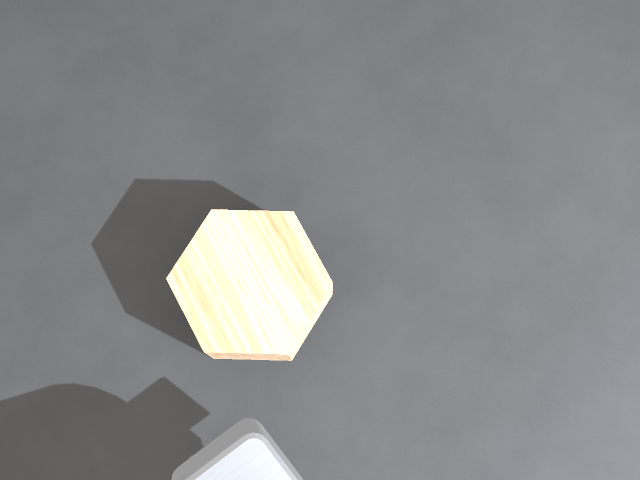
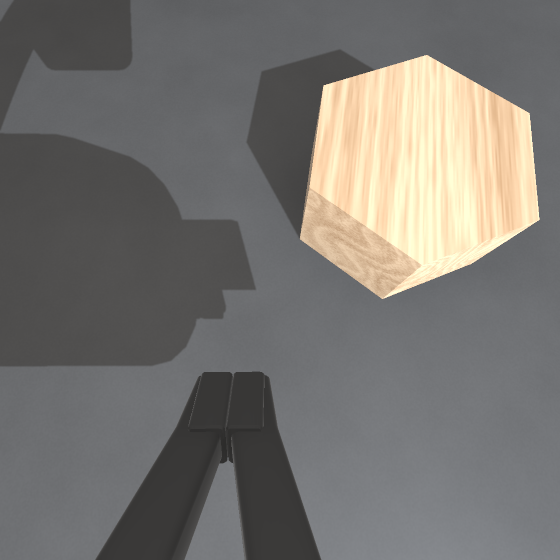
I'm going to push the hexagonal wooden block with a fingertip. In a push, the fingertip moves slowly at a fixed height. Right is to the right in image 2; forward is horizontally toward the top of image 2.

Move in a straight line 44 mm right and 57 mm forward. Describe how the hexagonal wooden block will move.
It slides along with almost no turn.
